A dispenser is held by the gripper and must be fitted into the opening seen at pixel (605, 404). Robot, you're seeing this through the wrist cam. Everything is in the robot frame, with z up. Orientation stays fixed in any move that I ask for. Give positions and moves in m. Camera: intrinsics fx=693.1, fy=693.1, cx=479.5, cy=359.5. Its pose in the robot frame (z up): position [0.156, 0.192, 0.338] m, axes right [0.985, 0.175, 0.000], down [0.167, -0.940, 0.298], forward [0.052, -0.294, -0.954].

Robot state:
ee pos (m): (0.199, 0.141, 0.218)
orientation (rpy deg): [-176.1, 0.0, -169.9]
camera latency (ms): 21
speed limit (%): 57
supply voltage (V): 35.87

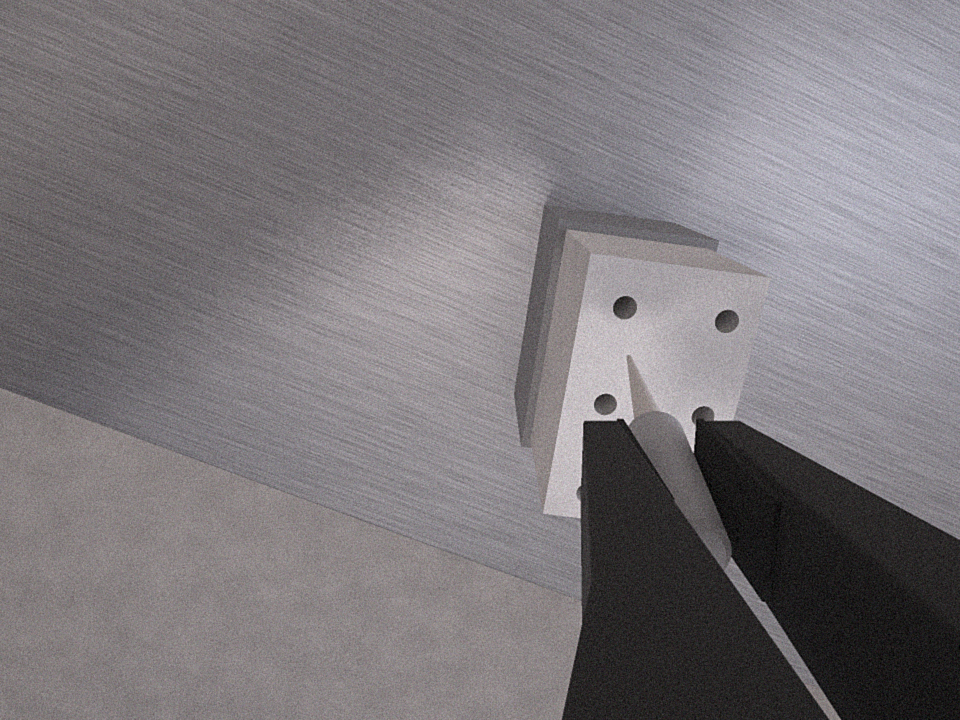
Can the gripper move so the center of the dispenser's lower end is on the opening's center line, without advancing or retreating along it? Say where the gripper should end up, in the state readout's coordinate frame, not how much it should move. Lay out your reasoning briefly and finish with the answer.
Now at (0.199, 0.141, 0.218)
Move by (0.004, -0.024, 0.000)
x: 0.199 + 0.004 = 0.203
y: 0.141 - 0.024 = 0.117
z: 0.218 + 0.000 = 0.218
So: (0.203, 0.117, 0.218)
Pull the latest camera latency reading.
21 ms
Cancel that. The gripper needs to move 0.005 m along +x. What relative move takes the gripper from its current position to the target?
(0.005, 0.000, 0.000)
